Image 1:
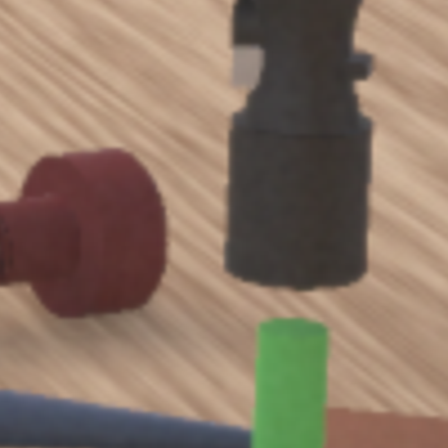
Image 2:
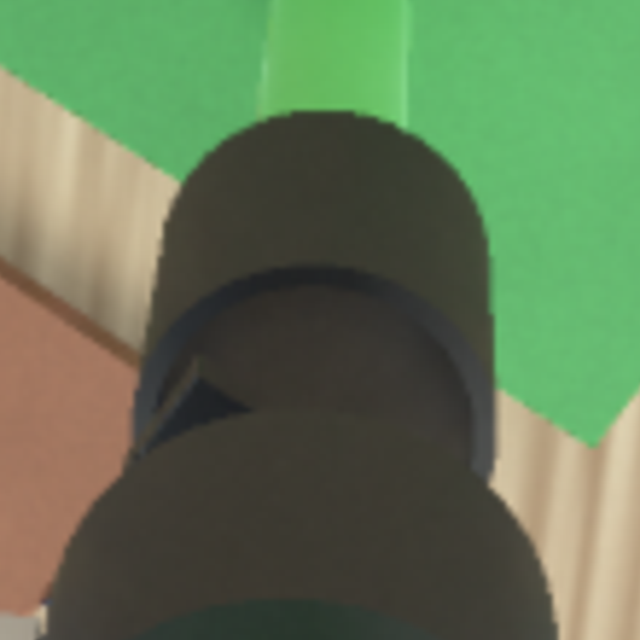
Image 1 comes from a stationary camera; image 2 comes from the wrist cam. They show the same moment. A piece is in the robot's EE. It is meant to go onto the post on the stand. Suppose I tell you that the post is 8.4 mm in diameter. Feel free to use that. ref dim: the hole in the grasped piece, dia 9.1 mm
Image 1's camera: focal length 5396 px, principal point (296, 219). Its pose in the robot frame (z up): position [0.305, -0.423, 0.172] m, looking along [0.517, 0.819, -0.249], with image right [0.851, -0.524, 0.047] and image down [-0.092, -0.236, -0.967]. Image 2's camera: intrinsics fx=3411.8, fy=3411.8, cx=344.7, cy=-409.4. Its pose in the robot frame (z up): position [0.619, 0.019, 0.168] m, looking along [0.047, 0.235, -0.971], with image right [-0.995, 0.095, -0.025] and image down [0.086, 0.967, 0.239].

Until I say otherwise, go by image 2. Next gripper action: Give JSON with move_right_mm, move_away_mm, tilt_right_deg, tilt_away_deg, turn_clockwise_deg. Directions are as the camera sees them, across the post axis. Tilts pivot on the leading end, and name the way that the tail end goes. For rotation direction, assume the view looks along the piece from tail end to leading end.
{"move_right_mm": -0.2, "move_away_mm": 0.0, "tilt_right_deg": 0, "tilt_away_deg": 0, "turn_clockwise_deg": 0}
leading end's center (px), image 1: (295, 272)
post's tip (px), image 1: (293, 327)
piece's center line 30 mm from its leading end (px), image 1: (306, 21)
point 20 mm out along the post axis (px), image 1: (301, 162)
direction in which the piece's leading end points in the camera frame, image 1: [-0.04, 0.97, 0.25]
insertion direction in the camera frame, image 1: [-0.05, 0.97, 0.25]
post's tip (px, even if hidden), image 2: (325, 205)
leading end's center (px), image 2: (324, 261)
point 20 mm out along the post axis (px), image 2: (312, 382)
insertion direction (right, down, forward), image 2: [0.03, -0.24, 0.97]
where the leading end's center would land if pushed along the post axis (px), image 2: (328, 205)
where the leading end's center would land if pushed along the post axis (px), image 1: (292, 327)
